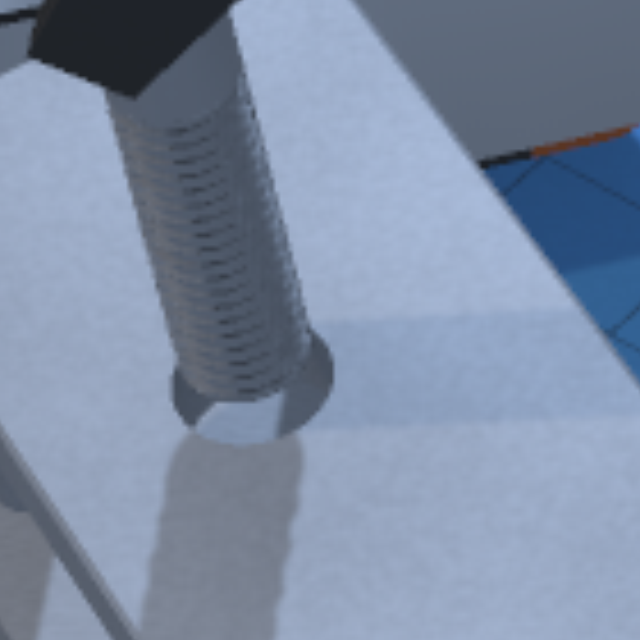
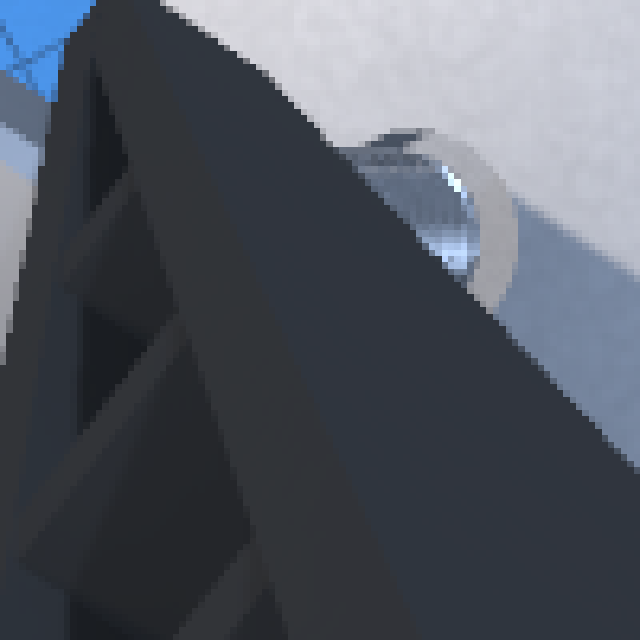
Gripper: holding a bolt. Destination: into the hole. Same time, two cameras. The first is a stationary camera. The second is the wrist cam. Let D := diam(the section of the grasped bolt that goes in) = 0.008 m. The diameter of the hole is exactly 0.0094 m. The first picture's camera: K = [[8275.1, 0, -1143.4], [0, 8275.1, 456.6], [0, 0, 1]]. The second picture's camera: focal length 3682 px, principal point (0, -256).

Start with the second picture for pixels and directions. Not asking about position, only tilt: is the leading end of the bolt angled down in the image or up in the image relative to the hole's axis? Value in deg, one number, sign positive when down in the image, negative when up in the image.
0

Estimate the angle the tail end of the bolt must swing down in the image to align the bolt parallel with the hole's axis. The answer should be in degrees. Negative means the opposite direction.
0
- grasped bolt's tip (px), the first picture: (245, 352)
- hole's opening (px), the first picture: (252, 379)
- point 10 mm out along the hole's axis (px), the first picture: (223, 270)
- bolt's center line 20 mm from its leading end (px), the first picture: (186, 128)
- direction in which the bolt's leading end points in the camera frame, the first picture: [0.29, 0.61, 0.74]
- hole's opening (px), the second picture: (416, 236)
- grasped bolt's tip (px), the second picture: (396, 238)
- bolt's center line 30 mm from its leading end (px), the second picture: (117, 259)
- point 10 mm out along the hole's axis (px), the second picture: (336, 242)
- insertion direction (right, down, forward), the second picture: [0.43, 0.09, 0.90]
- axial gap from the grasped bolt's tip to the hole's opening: 2.5 mm
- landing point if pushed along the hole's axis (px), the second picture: (416, 236)
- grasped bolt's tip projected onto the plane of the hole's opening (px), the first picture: (252, 379)
